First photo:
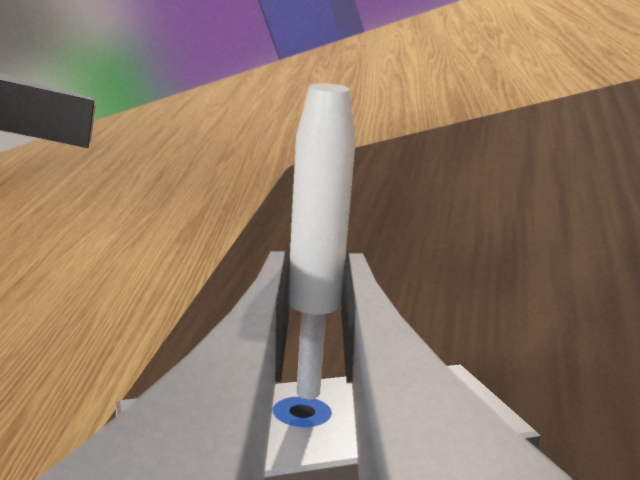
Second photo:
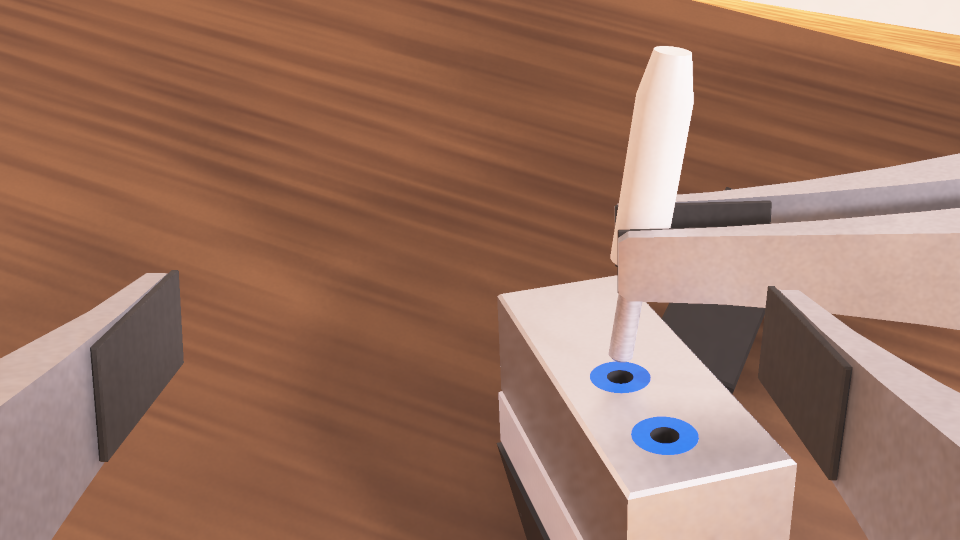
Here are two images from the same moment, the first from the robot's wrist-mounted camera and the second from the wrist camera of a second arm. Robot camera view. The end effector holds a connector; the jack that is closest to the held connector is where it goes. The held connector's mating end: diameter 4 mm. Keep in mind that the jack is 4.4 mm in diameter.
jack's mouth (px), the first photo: (302, 411)
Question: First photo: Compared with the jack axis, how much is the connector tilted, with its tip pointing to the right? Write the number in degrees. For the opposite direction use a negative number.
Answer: 0
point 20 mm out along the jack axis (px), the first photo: (309, 300)
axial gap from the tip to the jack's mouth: 3.1 mm
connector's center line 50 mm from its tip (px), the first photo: (328, 97)
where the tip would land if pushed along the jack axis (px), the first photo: (307, 411)
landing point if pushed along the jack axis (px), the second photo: (619, 374)
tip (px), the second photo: (620, 358)
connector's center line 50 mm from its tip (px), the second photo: (671, 60)
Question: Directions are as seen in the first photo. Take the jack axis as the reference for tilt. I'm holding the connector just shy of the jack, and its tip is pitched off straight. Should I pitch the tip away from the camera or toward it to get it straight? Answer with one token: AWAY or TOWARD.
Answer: TOWARD
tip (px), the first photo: (308, 394)
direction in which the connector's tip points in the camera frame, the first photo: [-0.06, 0.91, 0.41]
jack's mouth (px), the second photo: (620, 377)
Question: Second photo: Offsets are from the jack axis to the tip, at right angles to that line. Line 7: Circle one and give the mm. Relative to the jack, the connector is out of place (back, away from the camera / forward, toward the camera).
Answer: Back, away from the camera, 0.8 mm
